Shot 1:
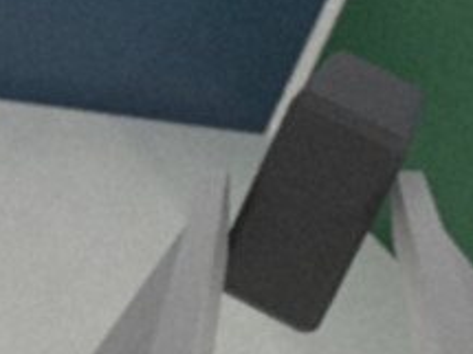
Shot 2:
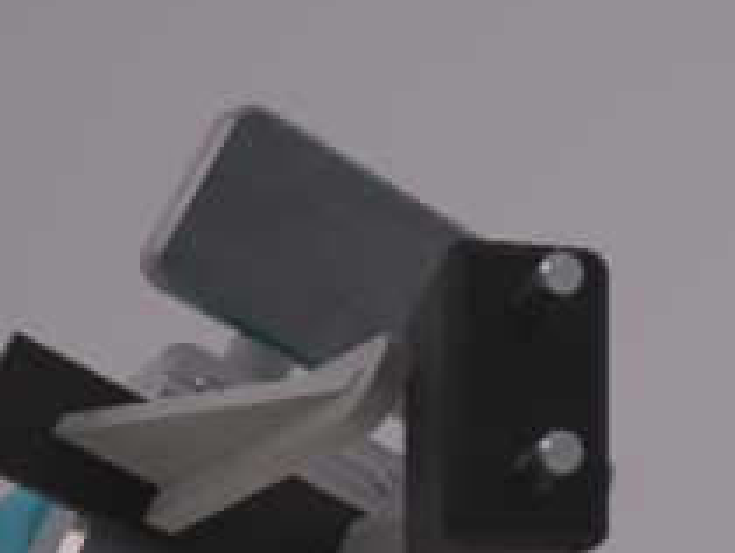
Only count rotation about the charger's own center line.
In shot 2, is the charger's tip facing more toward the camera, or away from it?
toward

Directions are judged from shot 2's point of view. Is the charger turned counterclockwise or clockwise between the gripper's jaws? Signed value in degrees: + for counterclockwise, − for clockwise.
+25
